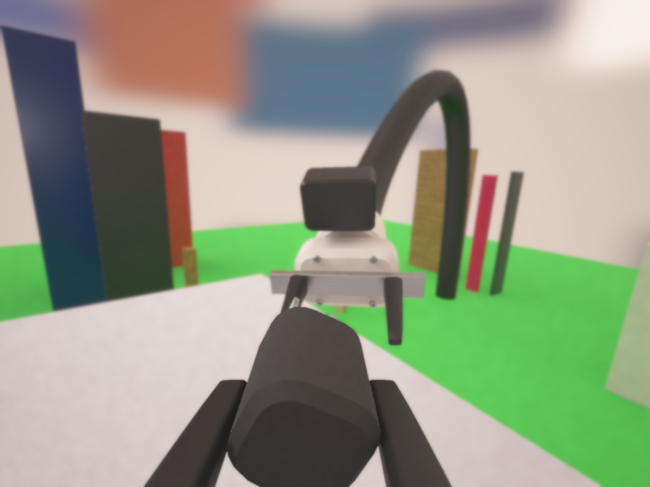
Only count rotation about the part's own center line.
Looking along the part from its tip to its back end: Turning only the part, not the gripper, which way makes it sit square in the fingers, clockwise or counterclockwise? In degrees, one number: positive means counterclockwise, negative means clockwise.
-27
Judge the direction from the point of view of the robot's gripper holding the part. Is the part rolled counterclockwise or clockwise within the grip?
clockwise
